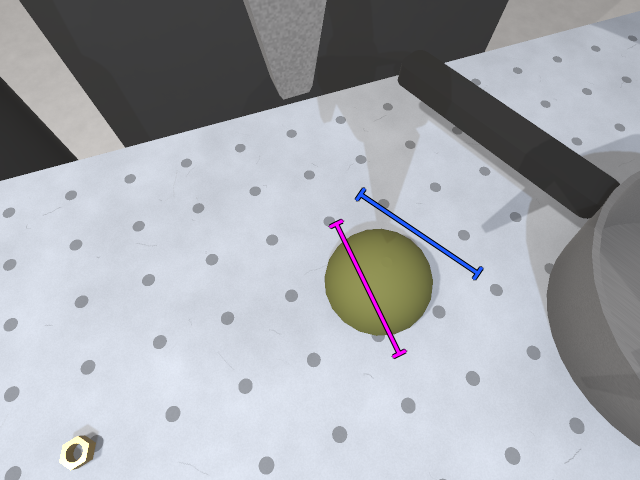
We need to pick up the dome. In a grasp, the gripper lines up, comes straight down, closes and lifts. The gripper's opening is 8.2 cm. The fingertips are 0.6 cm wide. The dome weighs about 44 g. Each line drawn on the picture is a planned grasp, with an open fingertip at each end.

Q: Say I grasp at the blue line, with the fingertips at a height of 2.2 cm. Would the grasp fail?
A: Yes.
